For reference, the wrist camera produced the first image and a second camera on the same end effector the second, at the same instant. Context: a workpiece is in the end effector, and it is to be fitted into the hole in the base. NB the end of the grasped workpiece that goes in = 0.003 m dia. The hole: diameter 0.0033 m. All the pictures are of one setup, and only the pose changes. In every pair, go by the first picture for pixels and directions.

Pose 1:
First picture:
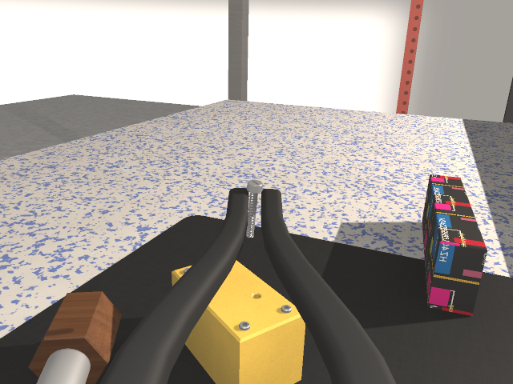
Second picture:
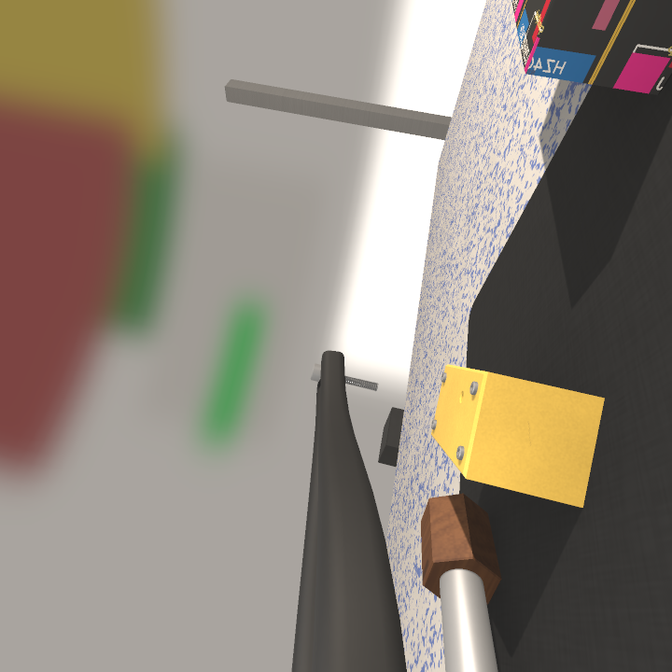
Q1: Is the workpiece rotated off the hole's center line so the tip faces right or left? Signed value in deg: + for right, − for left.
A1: -4
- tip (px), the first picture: (249, 236)
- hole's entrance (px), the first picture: (256, 295)

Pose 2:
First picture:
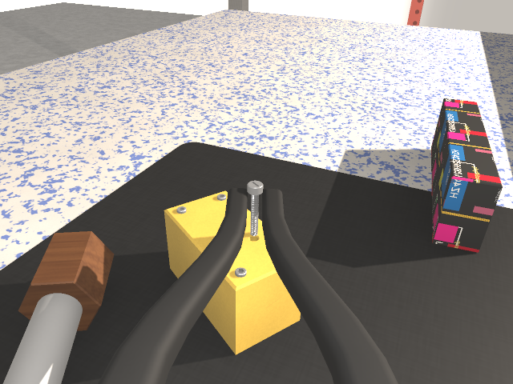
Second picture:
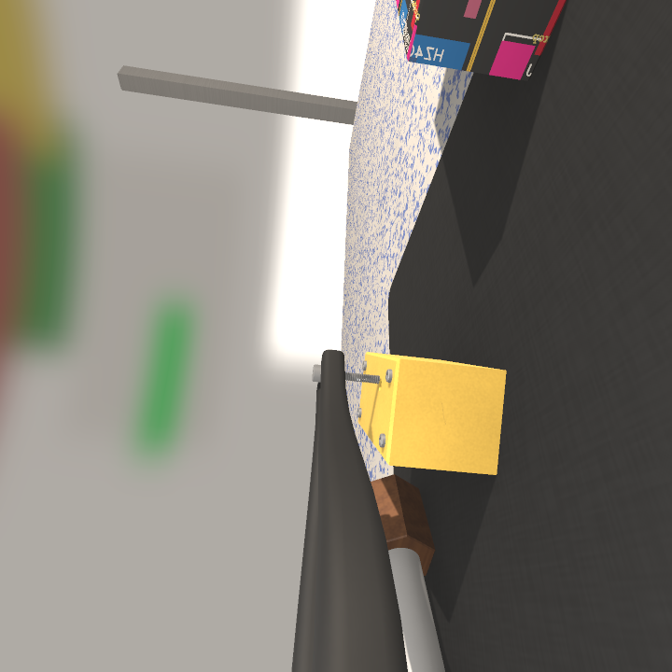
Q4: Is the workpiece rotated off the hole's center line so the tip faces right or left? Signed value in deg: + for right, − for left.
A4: 0
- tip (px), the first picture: (254, 233)
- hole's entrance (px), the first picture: (253, 238)

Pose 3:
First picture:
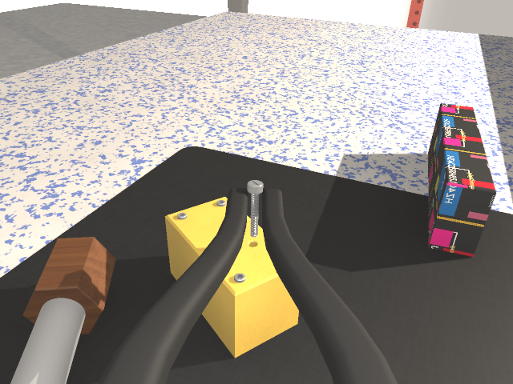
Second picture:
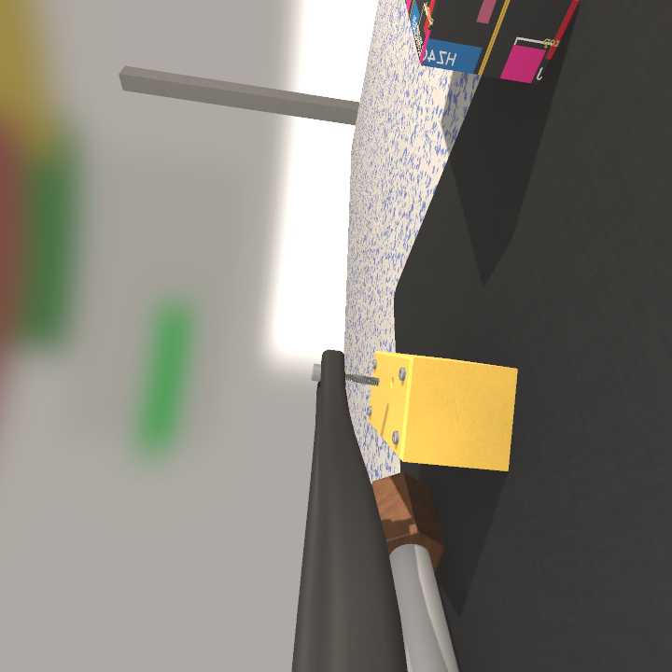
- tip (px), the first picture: (254, 235)
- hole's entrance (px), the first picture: (252, 243)

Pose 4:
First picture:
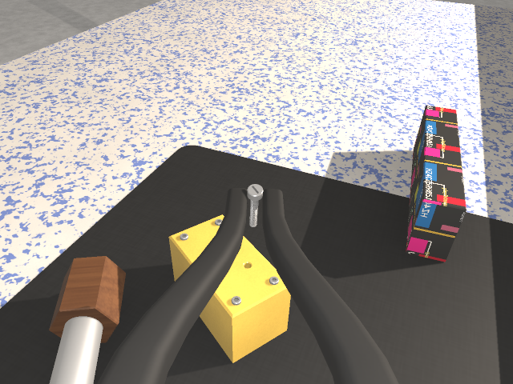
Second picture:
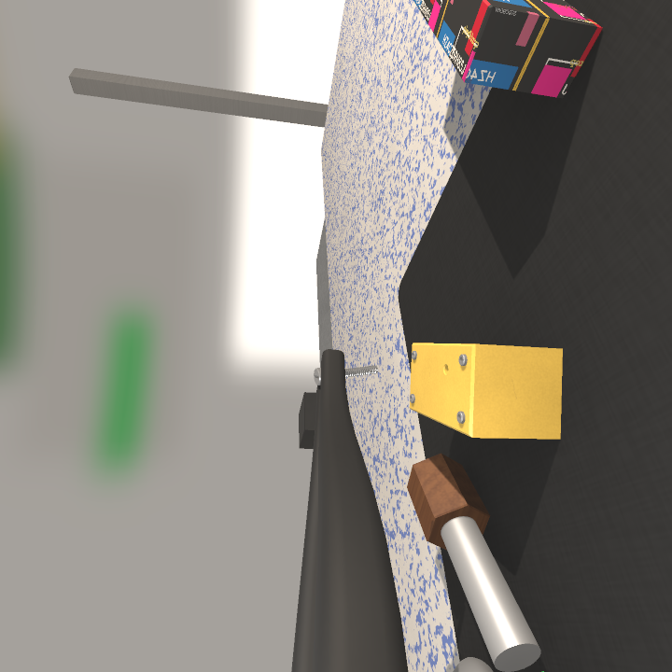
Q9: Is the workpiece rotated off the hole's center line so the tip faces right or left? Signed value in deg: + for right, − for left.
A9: -1
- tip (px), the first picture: (253, 224)
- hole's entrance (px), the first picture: (247, 265)
